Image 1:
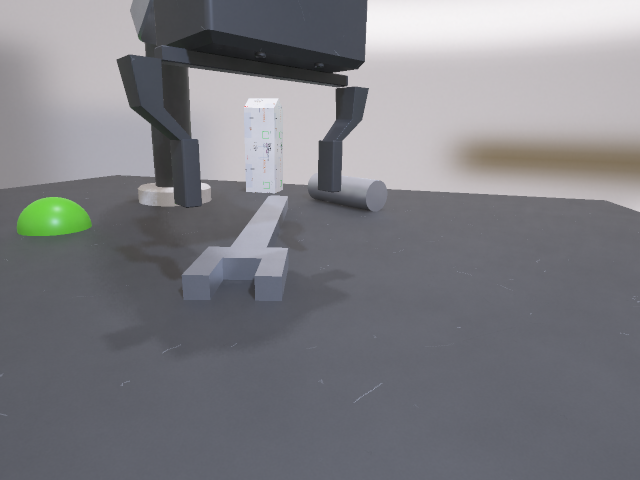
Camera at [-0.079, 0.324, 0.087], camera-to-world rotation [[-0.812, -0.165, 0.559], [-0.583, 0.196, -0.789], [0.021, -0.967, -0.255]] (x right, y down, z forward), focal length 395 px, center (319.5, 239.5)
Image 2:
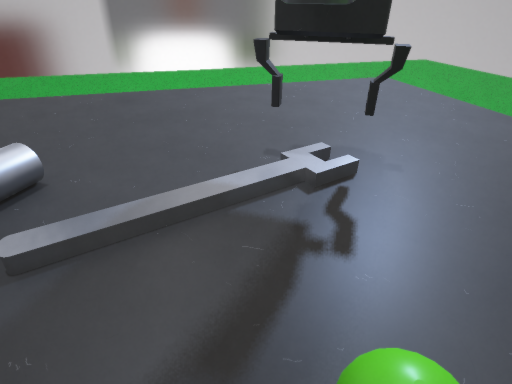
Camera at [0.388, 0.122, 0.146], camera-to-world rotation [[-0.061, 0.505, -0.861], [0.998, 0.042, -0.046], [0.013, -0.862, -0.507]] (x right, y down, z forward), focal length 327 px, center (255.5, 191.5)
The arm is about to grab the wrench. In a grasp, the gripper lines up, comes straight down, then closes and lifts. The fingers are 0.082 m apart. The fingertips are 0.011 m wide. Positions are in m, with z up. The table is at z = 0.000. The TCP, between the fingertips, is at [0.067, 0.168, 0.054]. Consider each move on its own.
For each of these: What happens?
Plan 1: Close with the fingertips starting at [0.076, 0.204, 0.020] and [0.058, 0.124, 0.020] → The fingers miss it, and close on air.
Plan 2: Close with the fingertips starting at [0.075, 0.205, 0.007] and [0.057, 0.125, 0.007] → It swings in the fingers, since they grip too far from its center of mass.
